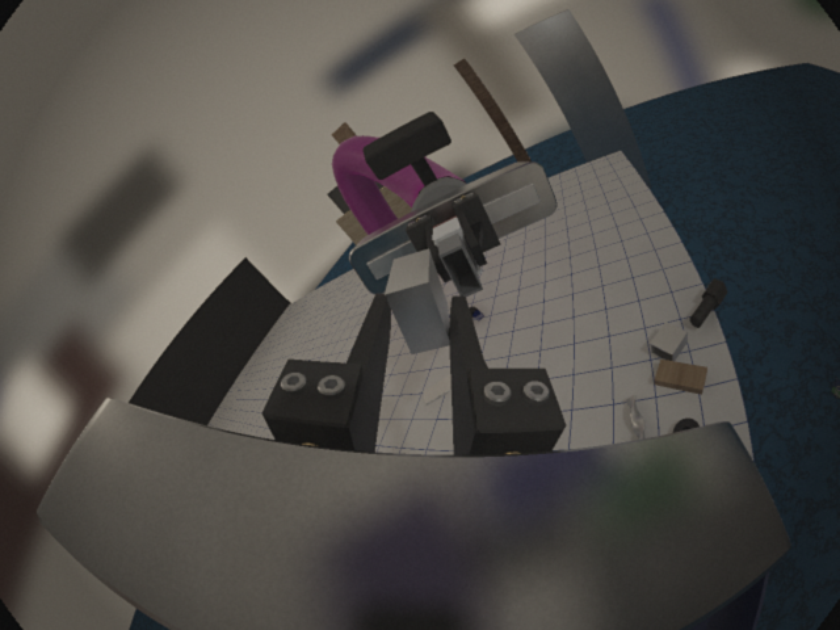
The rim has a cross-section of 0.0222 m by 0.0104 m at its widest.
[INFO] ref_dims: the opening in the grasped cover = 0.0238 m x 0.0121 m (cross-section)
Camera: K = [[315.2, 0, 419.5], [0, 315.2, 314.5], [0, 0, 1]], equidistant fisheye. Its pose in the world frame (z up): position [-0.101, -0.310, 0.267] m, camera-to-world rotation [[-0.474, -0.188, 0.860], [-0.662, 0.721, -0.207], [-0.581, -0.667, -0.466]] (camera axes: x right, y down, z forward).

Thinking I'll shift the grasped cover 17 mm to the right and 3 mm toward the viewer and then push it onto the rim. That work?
Not yet. Swing the grasped cover's back end 6° toward the viewer, pivoting on its leading end. Turn it 10° anticlockwise, as seen from its back end. Then make that move, and push it straight on.
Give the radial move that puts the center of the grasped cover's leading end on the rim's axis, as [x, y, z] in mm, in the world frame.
[-9.6, -12.8, -6.6]
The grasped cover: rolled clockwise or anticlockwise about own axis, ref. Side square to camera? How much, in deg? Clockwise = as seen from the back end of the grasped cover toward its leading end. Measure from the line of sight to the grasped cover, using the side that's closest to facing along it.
21° anticlockwise
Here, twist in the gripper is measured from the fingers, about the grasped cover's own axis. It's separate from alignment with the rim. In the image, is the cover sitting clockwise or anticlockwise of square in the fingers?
anticlockwise
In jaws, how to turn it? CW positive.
+20°
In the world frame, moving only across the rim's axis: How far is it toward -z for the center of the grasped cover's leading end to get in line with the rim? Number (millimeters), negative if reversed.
7
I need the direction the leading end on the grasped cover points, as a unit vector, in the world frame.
[0.81, -0.59, -0.04]
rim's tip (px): [461, 272]
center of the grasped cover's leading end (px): [421, 281]
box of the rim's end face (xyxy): [439, 244, 483, 299]
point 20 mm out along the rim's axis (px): [465, 291]
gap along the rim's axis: 2 mm
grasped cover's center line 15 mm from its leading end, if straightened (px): [419, 296]
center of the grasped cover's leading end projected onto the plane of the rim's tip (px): [421, 280]
